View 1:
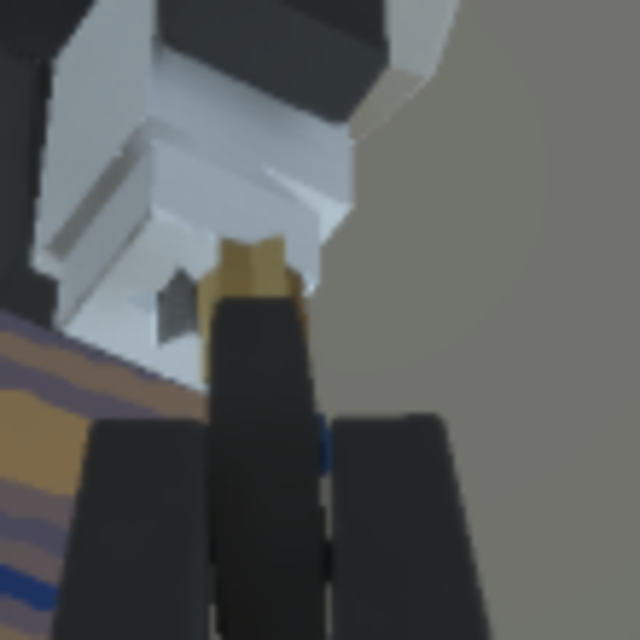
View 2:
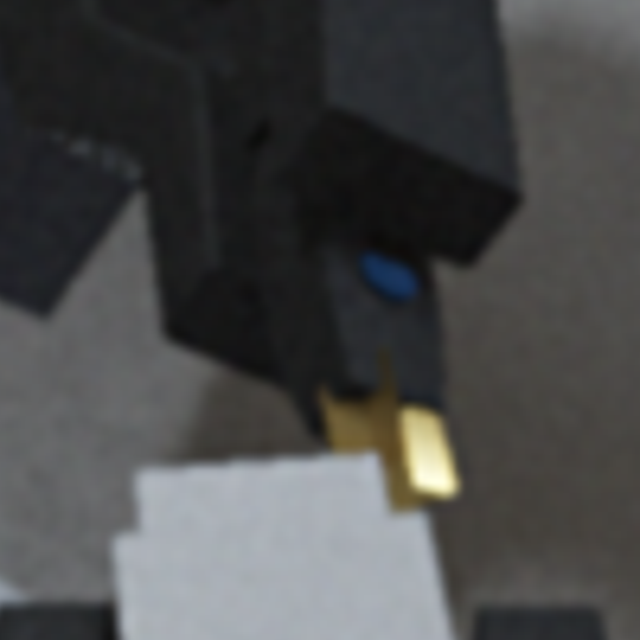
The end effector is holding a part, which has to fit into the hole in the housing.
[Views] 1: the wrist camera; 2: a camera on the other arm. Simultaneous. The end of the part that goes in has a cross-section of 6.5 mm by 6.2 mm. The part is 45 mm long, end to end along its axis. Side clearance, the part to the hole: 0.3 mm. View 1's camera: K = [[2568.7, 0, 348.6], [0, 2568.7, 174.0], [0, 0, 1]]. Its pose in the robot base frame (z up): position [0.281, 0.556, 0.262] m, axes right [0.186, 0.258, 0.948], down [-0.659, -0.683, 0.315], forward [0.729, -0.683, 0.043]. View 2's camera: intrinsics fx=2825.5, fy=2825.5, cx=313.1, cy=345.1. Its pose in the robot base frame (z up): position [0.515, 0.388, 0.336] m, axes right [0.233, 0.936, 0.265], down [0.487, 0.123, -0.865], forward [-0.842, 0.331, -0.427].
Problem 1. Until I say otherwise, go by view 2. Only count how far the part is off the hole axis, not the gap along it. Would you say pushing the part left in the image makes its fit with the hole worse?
No

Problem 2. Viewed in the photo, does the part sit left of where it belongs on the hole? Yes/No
No

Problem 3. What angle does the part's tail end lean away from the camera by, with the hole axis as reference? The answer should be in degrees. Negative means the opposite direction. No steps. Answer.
-4

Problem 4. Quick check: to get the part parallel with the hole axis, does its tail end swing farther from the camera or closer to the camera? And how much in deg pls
farther, 4°
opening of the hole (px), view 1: (186, 309)
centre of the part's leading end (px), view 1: (250, 264)
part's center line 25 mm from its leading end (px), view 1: (270, 595)
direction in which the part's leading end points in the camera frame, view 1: [-0.07, -0.69, 0.72]
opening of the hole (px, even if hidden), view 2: (256, 543)
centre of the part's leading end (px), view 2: (389, 498)
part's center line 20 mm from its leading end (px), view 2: (342, 254)
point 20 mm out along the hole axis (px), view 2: (222, 311)
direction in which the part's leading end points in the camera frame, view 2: [0.12, 0.68, -0.72]
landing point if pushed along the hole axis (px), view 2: (396, 529)
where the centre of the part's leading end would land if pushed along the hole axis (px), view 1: (251, 236)

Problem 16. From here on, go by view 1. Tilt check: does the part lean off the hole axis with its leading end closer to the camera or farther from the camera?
closer

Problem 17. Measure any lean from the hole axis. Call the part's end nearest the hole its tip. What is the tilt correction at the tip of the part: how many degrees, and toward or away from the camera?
2° away from the camera
